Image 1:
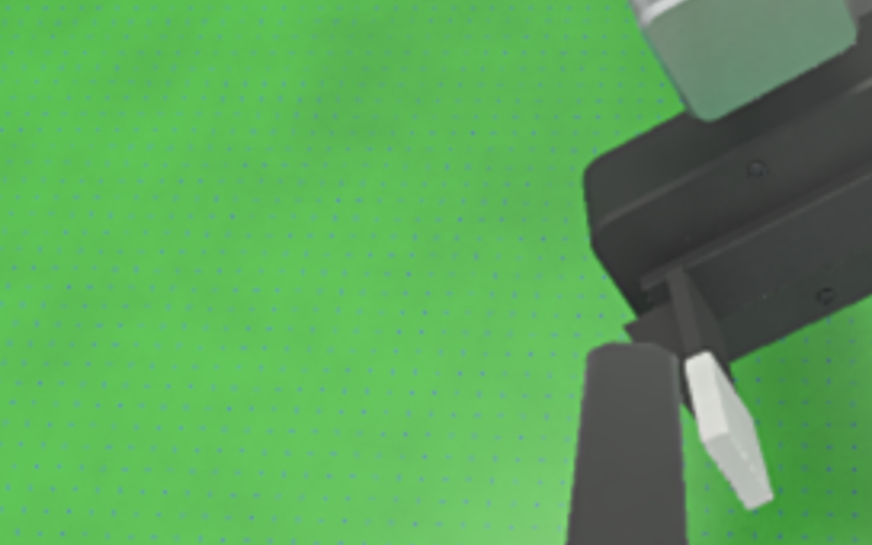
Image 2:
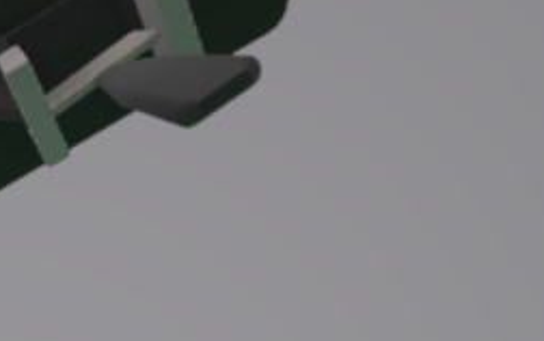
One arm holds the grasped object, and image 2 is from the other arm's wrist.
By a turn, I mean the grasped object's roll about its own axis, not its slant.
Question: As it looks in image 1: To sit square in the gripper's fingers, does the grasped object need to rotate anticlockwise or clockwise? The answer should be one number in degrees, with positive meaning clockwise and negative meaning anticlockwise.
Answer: -5

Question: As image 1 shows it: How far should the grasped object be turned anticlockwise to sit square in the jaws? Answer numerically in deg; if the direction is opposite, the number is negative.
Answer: +5

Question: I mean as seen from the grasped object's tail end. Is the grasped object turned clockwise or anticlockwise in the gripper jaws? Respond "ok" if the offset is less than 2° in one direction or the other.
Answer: clockwise

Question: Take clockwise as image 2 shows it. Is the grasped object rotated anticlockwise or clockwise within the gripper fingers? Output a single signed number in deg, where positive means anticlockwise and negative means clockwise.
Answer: +5
